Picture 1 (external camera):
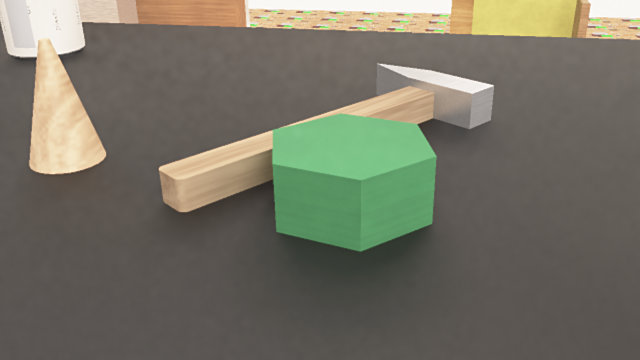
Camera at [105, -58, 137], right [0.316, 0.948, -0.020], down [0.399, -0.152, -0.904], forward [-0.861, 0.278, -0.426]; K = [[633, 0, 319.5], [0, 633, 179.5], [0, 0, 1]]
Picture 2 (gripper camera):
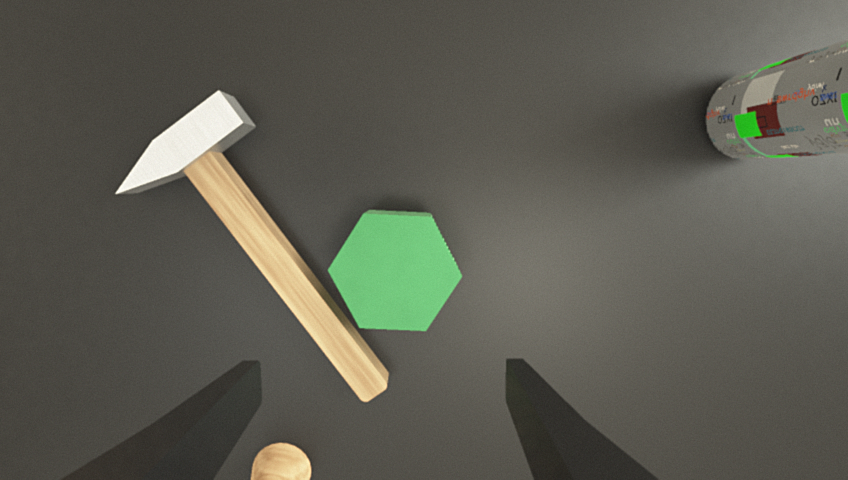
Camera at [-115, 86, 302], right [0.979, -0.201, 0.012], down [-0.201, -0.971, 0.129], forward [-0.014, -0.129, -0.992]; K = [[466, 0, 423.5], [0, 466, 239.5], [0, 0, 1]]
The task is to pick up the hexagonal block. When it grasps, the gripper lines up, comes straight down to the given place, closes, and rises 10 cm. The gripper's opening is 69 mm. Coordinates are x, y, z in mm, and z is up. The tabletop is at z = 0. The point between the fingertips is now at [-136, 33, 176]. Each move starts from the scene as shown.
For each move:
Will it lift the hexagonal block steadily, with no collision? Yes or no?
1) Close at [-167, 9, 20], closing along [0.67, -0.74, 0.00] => No
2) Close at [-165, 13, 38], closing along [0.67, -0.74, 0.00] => No
